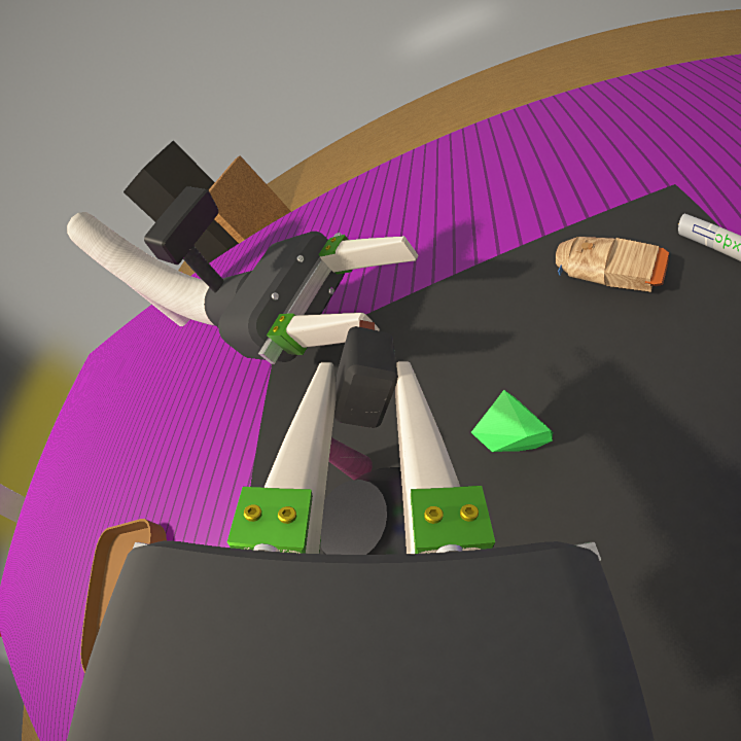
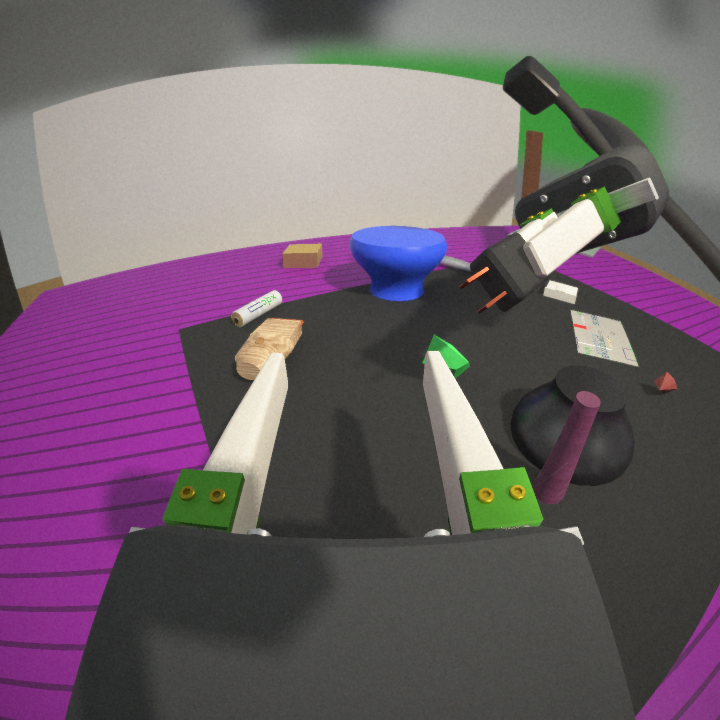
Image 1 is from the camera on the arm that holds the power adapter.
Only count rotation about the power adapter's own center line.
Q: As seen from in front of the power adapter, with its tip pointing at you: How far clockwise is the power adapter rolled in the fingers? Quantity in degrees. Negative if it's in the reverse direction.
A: -16
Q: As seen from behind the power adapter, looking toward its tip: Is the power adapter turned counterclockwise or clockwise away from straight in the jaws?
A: clockwise
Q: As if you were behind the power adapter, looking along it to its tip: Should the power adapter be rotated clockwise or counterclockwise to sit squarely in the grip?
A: counterclockwise
